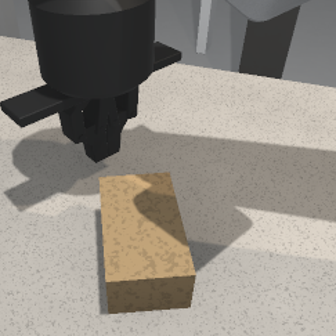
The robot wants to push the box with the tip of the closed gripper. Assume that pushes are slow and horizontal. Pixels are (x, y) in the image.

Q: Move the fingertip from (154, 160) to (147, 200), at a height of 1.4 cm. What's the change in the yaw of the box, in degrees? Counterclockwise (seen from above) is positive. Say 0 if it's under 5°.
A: 0
